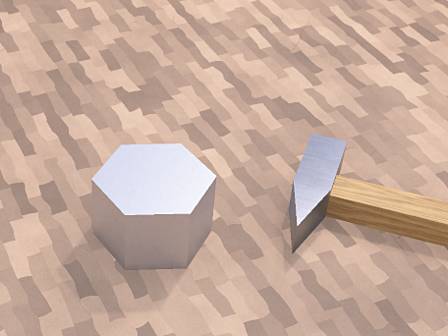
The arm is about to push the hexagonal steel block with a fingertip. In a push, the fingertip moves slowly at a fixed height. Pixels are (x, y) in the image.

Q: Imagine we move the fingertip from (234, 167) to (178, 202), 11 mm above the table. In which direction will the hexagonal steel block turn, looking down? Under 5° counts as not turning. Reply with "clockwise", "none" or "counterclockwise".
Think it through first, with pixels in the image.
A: In the image, it goes mostly left.
The center of mass is at (153, 205). Projected to the push's height, it's at (153, 219).
The push's line passes through the center of mass.
Pushing left, through the center of mass, slides it with almost no turn.
Answer: none
